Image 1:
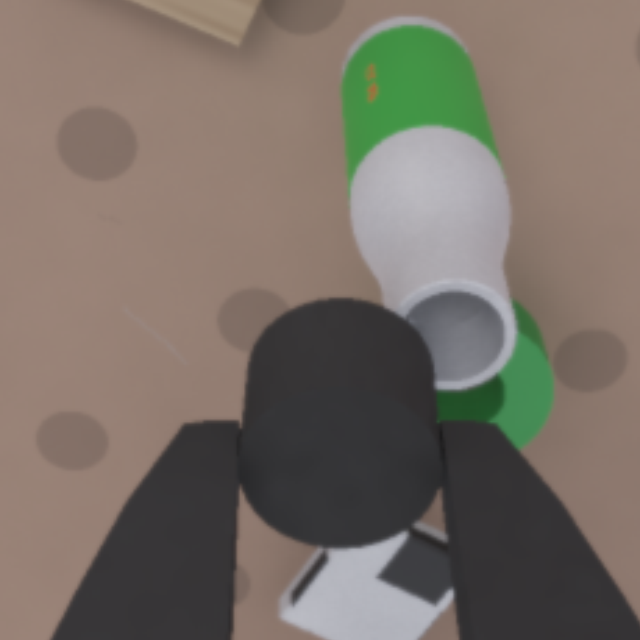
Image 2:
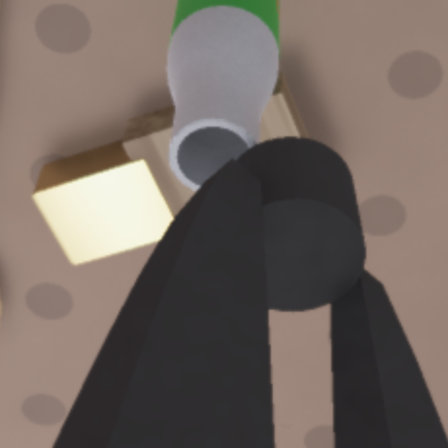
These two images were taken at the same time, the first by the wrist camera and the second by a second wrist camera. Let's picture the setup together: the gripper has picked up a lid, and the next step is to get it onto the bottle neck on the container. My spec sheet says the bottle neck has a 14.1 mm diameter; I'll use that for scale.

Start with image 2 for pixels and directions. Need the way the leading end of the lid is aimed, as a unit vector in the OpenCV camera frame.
[-0.03, -0.51, 0.86]
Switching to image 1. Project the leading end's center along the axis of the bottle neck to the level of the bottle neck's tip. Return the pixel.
[340, 371]
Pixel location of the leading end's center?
[340, 375]
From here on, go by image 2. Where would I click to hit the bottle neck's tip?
[213, 158]
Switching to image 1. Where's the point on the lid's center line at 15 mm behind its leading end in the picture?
[339, 460]
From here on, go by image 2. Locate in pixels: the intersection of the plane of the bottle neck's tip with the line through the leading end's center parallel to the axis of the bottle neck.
[288, 187]
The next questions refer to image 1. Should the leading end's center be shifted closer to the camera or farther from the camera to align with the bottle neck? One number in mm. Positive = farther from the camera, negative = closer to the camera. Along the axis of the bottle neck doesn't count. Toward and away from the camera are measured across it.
-2.9
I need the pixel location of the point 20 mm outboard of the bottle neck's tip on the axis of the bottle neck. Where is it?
[470, 444]
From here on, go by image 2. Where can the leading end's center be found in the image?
[288, 190]
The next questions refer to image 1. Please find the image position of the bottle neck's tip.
[452, 337]
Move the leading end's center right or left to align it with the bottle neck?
right
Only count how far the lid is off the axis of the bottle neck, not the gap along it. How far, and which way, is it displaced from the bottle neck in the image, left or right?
12.5 mm left
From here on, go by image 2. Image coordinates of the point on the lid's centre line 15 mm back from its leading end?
[294, 250]
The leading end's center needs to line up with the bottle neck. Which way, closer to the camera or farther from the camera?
closer
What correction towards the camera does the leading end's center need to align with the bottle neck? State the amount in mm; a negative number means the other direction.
5.0
